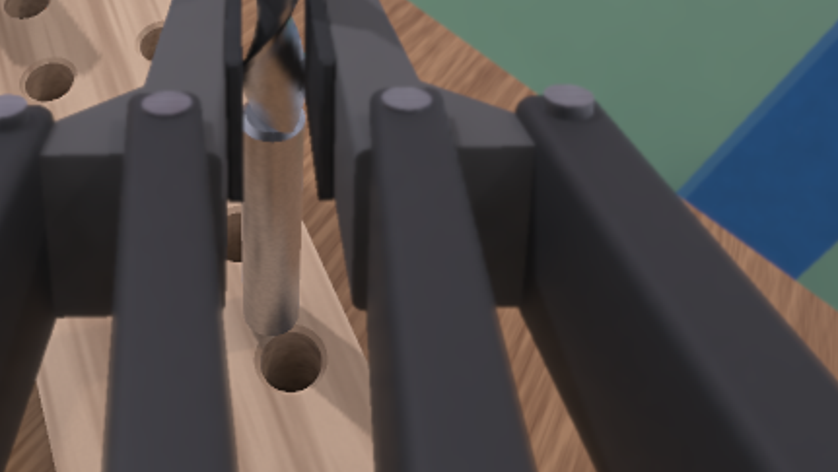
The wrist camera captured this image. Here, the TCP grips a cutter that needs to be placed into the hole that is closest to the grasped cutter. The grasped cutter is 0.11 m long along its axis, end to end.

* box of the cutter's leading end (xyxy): [248, 295, 293, 334]

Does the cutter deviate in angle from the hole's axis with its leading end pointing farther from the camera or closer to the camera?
closer

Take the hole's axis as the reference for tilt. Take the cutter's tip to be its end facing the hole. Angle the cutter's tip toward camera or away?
away
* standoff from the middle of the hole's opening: 0.7 mm
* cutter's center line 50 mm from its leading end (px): (272, 109)

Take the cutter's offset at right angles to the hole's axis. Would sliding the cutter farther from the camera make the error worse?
Yes

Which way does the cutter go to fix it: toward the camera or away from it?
Toward the camera, 8.0 mm.
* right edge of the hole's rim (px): (321, 353)
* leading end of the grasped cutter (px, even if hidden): (271, 314)

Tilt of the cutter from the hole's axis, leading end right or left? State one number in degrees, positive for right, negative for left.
-5

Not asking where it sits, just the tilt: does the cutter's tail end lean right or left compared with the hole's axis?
right
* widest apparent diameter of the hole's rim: 62 px
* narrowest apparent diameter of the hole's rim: 60 px
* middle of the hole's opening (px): (290, 359)
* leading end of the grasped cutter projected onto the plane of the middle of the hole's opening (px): (271, 316)

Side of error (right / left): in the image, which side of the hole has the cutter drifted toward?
Left
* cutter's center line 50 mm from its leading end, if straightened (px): (242, 143)
